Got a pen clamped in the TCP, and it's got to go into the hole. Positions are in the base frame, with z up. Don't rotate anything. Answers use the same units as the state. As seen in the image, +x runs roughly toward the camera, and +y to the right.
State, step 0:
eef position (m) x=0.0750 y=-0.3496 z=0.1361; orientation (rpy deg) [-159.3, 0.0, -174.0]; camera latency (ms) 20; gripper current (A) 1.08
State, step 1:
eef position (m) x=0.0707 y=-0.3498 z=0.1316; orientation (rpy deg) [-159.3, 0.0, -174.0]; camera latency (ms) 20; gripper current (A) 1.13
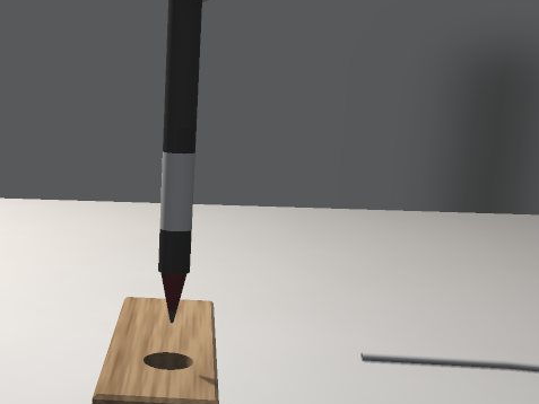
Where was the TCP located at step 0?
x=0.0750 y=-0.3496 z=0.1361

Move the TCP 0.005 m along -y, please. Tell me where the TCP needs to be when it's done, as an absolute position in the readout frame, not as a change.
x=0.0707 y=-0.3548 z=0.1316

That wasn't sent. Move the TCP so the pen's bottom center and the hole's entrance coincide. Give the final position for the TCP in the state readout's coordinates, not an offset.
x=0.0676 y=-0.3503 z=0.1200
